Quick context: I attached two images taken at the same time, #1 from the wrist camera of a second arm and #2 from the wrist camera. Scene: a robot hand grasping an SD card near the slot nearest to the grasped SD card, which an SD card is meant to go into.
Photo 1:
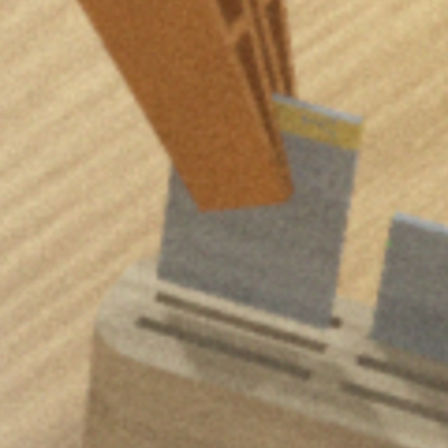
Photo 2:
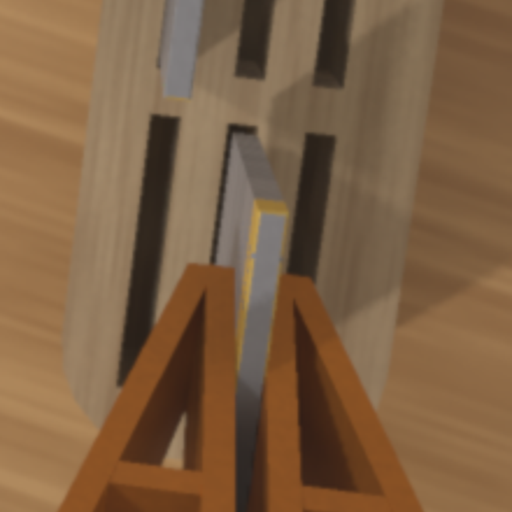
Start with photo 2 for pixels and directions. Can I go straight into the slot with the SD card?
Yes. It's lined up and straight, so push it straight in.
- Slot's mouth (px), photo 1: (239, 322)
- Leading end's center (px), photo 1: (242, 301)
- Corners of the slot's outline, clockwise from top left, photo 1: (157, 291), (329, 344), (323, 354), (150, 300)
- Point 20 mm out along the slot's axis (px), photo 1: (257, 197)
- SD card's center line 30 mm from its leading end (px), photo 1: (270, 109)
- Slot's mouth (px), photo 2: (224, 263)
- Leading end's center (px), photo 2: (226, 272)
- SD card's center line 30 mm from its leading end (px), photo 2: (248, 372)
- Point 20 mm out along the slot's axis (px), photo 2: (236, 323)
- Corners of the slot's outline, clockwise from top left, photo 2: (227, 122), (258, 126), (221, 400), (191, 396)
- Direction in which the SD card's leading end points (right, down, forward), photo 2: [0.10, -0.16, 0.98]
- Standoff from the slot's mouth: 3.5 mm
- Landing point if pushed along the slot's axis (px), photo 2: (225, 263)
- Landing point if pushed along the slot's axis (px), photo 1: (239, 322)
